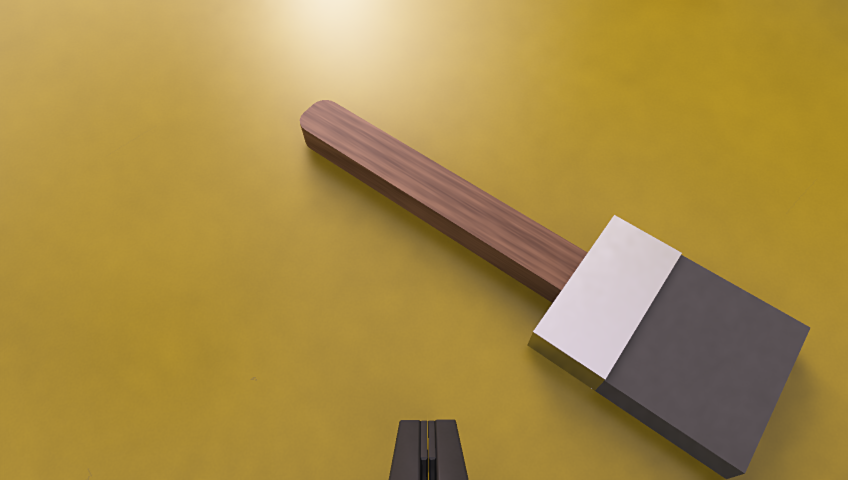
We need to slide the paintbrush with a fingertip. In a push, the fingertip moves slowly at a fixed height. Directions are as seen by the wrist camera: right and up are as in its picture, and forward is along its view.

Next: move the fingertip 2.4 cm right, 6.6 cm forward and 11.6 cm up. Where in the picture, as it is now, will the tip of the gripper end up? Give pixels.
[485, 103]

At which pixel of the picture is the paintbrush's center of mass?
[566, 275]

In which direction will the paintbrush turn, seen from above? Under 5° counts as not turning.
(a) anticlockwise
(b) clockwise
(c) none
b
